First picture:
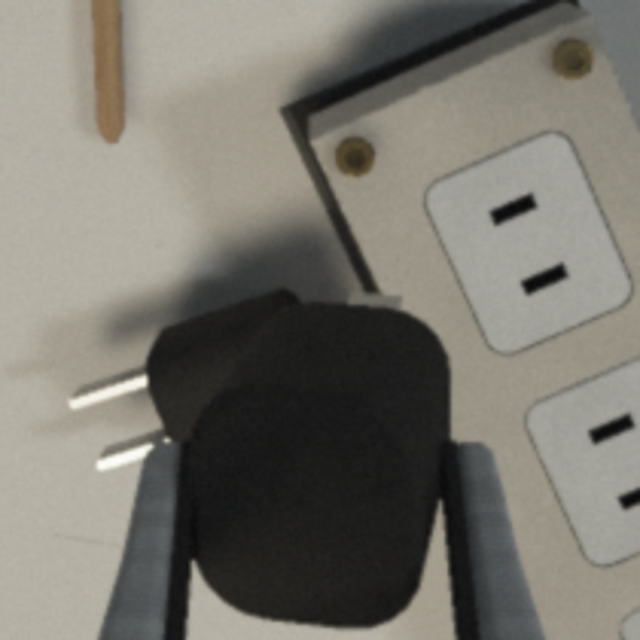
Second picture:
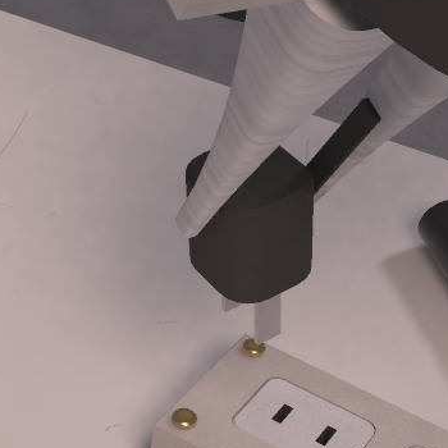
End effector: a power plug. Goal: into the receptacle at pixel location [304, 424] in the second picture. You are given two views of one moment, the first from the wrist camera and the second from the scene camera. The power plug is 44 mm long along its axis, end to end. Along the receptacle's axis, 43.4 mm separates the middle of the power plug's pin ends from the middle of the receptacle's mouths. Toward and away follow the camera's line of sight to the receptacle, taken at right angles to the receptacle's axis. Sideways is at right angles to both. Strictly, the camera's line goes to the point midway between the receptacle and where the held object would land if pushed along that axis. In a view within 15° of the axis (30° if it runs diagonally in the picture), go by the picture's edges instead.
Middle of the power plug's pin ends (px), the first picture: x=376, y=346
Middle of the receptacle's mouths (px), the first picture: x=529, y=244
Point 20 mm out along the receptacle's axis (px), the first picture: x=552, y=281
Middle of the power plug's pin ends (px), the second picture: x=250, y=322
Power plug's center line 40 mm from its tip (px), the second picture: x=249, y=187
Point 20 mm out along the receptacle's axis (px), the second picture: x=318, y=365
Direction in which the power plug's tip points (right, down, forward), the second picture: [0.08, 0.79, 0.61]
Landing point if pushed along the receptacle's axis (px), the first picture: x=361, y=253
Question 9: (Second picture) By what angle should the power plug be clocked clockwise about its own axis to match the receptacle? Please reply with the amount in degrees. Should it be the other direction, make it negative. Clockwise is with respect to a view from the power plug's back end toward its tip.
-25
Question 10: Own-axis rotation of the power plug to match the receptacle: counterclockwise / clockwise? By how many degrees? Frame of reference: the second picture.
Counterclockwise, 25°
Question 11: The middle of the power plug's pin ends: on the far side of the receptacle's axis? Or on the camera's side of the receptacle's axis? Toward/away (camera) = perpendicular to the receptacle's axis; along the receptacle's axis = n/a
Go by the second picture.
Camera's side
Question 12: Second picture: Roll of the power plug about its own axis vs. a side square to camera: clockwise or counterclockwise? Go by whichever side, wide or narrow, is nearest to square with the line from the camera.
Counterclockwise
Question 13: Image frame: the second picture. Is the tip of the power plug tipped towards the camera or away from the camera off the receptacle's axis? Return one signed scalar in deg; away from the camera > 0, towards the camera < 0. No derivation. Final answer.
+9
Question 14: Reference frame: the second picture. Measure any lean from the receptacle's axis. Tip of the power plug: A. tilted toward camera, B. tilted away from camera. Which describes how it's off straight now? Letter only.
B
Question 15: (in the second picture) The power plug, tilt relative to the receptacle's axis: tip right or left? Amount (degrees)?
Right, 8°
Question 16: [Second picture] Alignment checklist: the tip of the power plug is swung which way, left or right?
right
